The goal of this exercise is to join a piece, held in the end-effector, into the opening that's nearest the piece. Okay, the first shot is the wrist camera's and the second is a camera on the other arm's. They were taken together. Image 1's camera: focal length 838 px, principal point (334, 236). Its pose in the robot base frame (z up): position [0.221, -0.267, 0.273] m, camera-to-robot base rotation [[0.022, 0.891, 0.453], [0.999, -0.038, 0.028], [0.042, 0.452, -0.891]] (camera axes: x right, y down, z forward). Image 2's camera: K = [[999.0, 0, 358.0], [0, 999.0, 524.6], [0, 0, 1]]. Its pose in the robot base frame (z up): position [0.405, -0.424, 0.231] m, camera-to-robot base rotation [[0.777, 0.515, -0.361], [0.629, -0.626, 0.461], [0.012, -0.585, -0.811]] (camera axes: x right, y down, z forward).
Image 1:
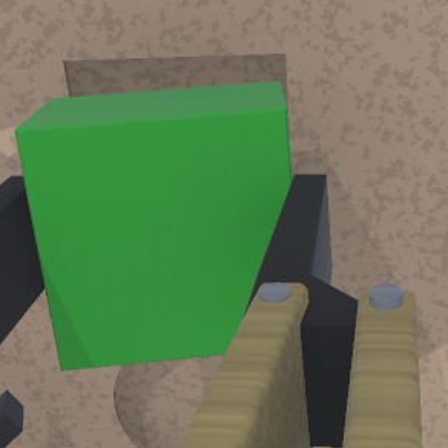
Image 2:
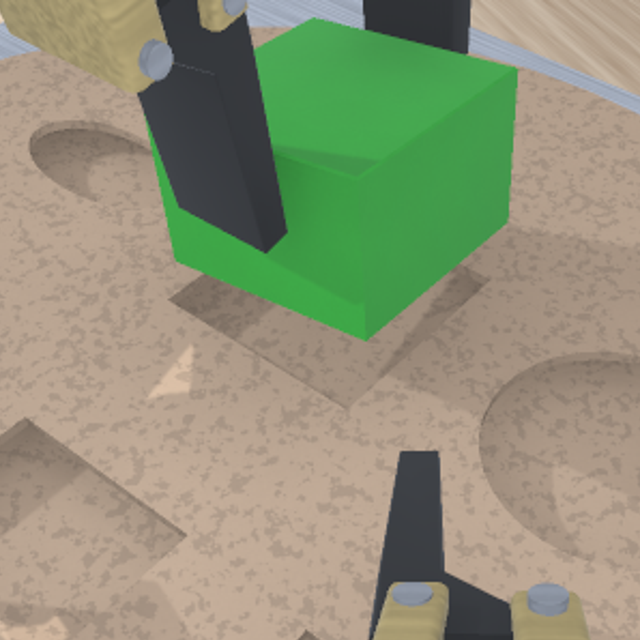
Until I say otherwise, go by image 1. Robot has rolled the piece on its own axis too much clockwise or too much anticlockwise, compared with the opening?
anticlockwise
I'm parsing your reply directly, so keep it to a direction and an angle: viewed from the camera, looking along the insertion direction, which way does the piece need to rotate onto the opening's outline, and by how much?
clockwise 2°
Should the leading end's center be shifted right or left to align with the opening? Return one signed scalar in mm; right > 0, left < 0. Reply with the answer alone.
-1.4
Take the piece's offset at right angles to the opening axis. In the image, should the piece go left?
Yes
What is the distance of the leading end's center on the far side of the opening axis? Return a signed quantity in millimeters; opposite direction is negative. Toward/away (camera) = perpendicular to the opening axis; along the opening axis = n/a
3.0
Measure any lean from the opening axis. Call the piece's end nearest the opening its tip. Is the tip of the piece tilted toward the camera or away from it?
away
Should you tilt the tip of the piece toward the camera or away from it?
toward
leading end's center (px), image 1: (181, 197)
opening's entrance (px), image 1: (186, 160)
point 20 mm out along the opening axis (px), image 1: (175, 194)
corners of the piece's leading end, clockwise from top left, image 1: (52, 98), (280, 80), (297, 286), (89, 305)
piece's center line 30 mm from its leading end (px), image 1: (169, 242)
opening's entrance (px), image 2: (331, 289)
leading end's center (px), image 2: (343, 243)
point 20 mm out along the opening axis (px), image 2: (329, 212)
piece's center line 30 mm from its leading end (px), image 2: (333, 97)
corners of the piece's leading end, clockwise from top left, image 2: (175, 262), (324, 163), (508, 224), (366, 343)
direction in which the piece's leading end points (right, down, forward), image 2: [0.05, 0.68, 0.73]
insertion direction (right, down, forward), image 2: [-0.01, 0.58, 0.81]
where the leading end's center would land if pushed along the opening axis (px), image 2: (343, 295)
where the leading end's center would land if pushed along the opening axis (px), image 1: (188, 173)
